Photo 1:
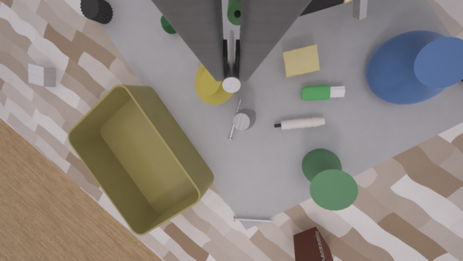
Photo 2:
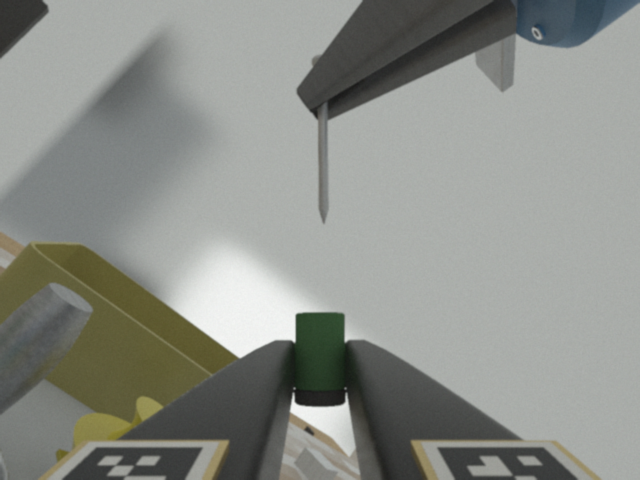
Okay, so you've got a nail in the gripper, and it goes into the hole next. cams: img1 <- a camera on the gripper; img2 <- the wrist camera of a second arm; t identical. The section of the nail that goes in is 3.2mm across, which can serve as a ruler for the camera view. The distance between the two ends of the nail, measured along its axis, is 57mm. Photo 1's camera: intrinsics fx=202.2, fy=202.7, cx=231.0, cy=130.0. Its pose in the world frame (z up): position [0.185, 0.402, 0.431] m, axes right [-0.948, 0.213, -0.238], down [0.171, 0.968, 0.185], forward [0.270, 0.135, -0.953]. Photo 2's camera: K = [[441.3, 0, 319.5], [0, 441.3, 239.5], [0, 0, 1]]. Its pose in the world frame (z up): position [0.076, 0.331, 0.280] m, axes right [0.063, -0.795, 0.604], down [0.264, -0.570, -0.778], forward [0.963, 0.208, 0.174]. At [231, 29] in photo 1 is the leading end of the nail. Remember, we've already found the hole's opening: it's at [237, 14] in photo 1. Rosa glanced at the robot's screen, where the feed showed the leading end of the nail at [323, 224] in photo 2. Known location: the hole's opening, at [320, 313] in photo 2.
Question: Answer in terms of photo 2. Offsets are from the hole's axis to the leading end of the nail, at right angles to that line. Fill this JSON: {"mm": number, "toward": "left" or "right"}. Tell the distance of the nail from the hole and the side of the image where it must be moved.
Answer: {"mm": 1, "toward": "left"}
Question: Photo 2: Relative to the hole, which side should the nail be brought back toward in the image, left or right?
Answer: Left
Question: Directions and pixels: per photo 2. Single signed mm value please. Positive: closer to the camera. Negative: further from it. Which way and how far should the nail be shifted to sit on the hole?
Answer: 3
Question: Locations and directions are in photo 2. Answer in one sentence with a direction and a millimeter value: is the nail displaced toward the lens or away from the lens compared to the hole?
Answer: It is displaced 3 mm away from the lens.
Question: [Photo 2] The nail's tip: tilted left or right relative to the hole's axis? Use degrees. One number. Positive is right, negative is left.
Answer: 0
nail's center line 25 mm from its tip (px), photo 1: [231, 49]
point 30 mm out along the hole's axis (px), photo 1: [237, 31]
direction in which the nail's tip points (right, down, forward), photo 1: [0.00, -0.72, 0.69]
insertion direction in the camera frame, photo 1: [0.02, -0.72, 0.69]
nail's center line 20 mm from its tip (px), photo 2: [323, 163]
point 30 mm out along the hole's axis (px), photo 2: [320, 213]
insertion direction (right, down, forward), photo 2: [0.00, 0.98, -0.22]
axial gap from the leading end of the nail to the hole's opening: 27 mm
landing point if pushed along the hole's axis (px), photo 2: [324, 313]
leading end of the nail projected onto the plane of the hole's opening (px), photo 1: [232, 14]
